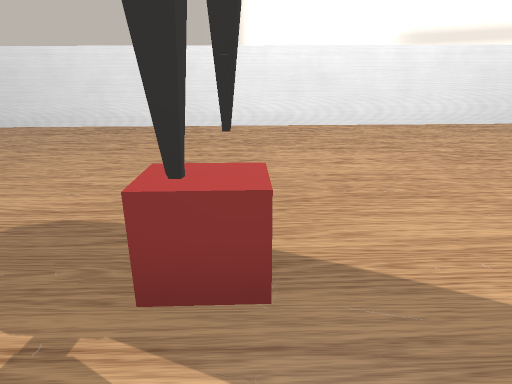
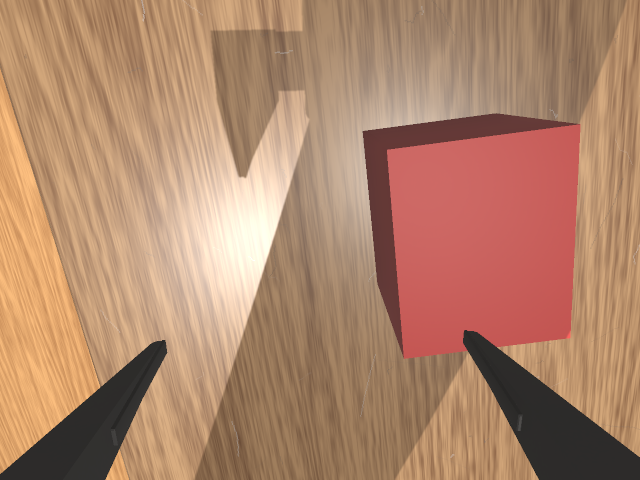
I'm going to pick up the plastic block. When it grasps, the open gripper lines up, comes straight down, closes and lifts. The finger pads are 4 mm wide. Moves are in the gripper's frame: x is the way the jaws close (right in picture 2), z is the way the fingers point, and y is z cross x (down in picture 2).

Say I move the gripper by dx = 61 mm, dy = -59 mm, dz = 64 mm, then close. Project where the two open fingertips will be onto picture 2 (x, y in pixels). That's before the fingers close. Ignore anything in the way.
(353, 118) and (577, 113)

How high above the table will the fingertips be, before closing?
33 mm

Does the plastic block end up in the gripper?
No

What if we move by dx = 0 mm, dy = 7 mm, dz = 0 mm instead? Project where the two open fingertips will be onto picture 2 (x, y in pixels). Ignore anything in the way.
(169, 366) and (461, 356)

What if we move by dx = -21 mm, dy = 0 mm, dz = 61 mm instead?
(159, 270) and (368, 264)

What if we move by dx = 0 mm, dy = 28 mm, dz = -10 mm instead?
(168, 450) and (467, 439)

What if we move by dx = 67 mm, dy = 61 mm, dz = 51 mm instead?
(370, 402) and (566, 395)

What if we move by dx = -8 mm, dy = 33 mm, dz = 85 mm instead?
(210, 313) and (387, 307)

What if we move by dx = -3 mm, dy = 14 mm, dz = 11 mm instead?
(172, 365) and (440, 356)

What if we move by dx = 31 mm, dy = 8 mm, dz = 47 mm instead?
(281, 298) and (500, 291)
